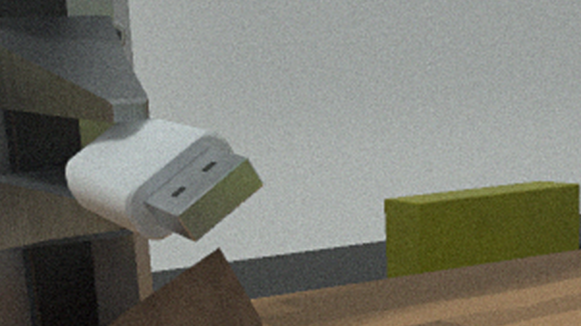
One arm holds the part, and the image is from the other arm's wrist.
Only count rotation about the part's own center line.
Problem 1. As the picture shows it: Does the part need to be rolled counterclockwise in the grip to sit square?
No
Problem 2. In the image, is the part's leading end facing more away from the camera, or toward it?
Toward
